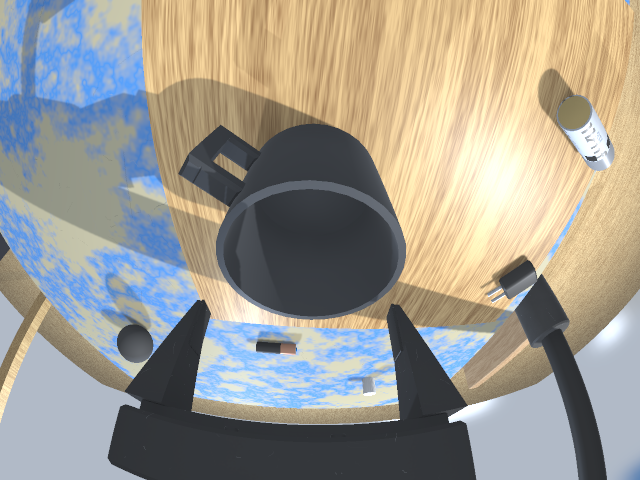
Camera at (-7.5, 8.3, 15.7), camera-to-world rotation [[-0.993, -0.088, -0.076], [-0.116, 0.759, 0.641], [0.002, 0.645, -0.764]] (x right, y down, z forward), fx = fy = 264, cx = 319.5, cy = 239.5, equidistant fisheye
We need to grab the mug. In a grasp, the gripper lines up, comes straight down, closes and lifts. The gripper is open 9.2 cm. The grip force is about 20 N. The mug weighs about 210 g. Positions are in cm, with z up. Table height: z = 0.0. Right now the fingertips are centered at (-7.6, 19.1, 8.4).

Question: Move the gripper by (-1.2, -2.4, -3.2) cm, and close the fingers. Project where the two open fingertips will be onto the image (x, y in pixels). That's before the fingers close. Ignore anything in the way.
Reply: (238, 232) and (411, 234)

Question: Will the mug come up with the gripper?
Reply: No
